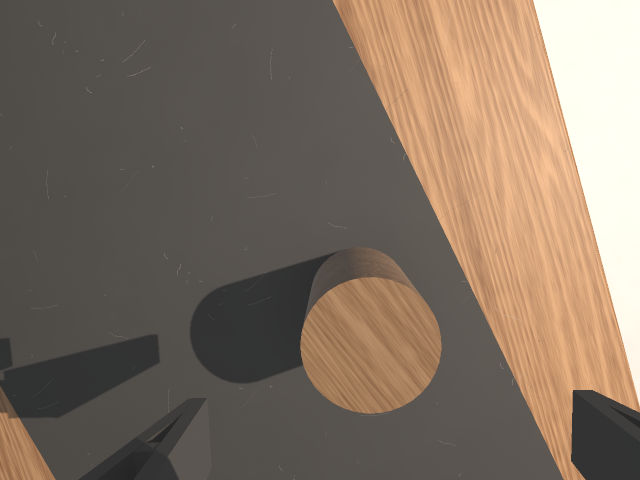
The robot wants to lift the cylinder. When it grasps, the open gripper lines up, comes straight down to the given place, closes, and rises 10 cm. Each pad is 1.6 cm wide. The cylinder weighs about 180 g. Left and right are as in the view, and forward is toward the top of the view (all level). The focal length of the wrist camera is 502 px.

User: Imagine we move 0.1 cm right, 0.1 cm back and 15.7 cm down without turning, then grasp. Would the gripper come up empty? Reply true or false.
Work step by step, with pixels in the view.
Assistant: Open fingertips: (285, 288) and (434, 284)
Their height above the table: 5.5 cm
Way in: clear.
The fingers overlap it by 4.5 cm from their tips.
Width at the pads: 5.9 cm
Once gripped, the pads press on it about 15° from head-on.
Weight: about 180 g
Center of mass: (364, 316), 1.8 cm horizontally from the middle of where it's gripped
The pads can hold that.
Answer: false

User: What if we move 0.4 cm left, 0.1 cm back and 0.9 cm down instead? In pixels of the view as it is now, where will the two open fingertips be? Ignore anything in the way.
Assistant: (202, 416) and (536, 409)

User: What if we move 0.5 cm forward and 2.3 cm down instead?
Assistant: (230, 371) and (531, 364)

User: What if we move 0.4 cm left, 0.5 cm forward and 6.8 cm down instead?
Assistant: (245, 323) and (469, 317)

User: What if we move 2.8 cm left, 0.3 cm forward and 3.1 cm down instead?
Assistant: (139, 366) and (419, 359)

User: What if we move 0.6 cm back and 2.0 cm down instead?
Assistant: (228, 416) and (534, 410)

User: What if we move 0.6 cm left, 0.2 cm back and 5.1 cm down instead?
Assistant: (231, 358) and (478, 352)
